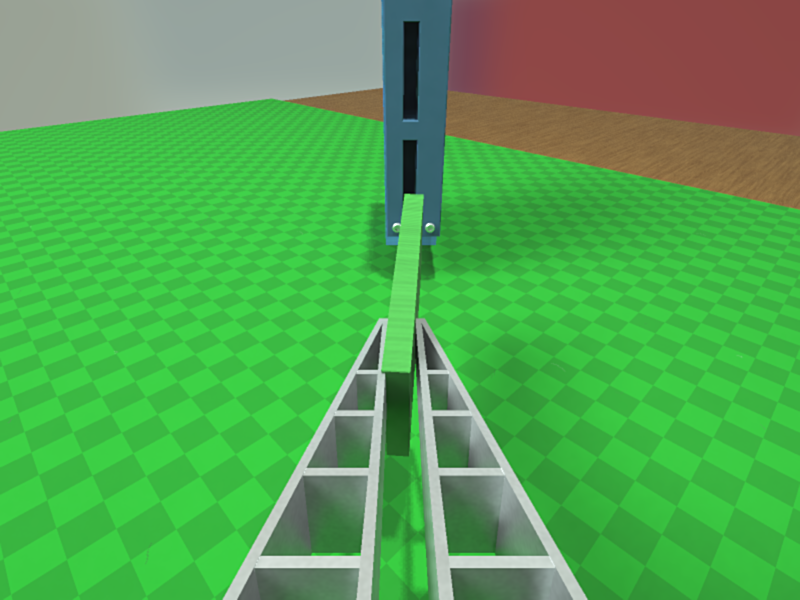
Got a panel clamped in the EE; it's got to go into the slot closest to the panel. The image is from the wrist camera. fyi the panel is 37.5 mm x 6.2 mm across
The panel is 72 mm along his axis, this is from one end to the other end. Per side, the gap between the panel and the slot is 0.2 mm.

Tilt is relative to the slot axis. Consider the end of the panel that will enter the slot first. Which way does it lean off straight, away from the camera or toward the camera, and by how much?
Toward the camera, 11°
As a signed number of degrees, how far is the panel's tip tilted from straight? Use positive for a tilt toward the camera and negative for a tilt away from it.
+11°
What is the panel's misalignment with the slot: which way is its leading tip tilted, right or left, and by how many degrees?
Right, 5 degrees
